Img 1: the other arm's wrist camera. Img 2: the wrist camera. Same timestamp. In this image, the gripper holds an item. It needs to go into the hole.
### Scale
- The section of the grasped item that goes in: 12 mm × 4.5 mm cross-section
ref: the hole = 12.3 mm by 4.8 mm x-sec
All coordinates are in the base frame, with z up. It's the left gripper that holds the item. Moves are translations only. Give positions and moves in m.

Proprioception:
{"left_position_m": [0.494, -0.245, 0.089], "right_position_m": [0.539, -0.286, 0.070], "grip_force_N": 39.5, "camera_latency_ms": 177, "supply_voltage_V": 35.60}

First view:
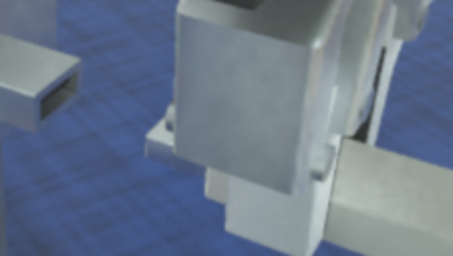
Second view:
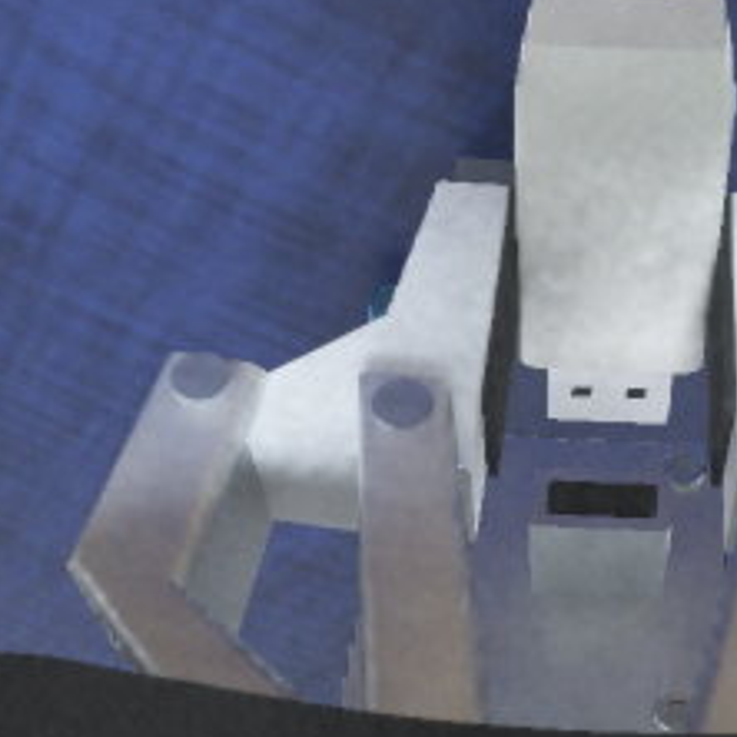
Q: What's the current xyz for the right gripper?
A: [0.539, -0.286, 0.070]
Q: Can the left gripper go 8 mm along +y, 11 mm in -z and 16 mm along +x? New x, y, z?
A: [0.510, -0.237, 0.078]
